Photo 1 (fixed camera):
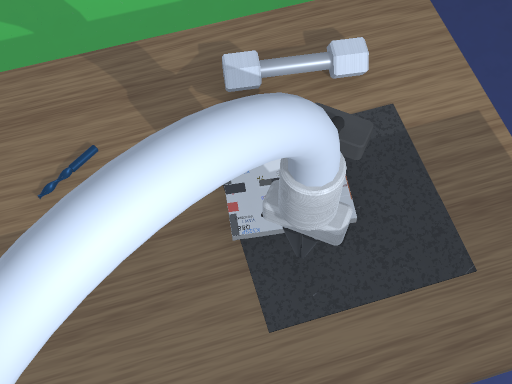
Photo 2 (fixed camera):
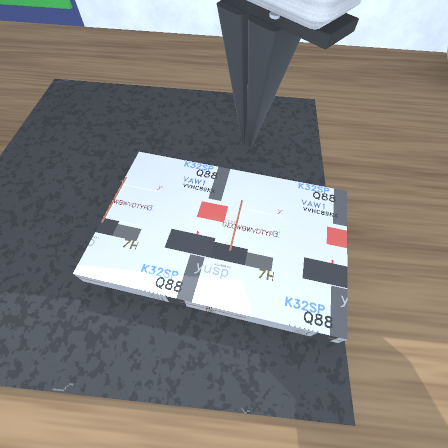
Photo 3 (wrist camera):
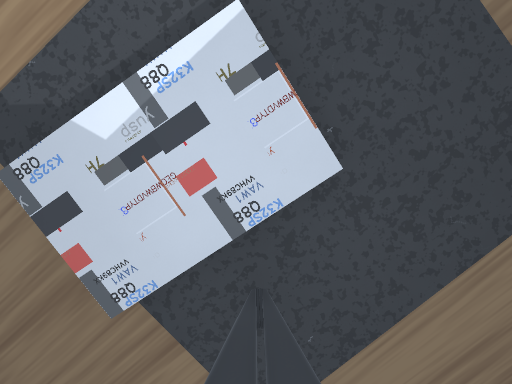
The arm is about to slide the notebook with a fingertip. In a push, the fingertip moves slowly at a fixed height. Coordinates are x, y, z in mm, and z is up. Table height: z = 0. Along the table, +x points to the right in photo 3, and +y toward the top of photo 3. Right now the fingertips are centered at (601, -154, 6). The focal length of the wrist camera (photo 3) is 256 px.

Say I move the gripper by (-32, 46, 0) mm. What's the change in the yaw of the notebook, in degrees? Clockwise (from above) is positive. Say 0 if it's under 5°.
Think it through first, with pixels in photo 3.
The push goes from (258, 291) to (203, 214).
In photo 3, it goes mostly up.
The center of mass is at (173, 170).
The push's line passes through the center of mass.
Pushing up, through the center of mass, slides it with almost no turn.
Answer: 0
